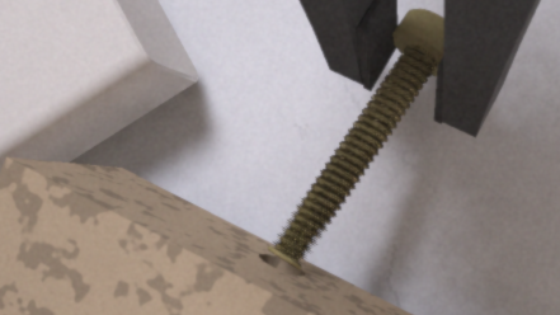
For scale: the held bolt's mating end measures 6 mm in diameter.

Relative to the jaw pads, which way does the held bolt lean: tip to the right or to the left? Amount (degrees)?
6 degrees left
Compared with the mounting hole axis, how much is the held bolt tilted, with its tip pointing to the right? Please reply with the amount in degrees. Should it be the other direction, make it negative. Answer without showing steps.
-10
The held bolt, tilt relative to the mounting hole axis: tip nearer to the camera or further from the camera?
nearer
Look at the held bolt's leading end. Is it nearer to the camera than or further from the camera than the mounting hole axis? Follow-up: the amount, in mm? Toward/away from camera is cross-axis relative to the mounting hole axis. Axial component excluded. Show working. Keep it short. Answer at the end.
Tip at x=283, y=259, mounting hole at x=282, y=264
Gap along the axis ≈ 0.9 mm
Pushed straight in, it lands at x=280, y=265
Its miss has a component of 1.1 px nearer to the camera
Scale that way ≈ 1.54 px/mm
Offset = 1.1 / 1.54 = 0.7 mm
Final answer: 0.7 mm nearer
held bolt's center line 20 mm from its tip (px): x=359, y=148
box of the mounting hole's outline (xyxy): [258, 253, 305, 276]
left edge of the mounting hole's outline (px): x=258, y=254
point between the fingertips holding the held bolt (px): x=415, y=82
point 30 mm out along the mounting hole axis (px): x=368, y=77
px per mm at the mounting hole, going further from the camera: 1.5
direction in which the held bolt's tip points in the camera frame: [-0.53, 0.83, -0.19]
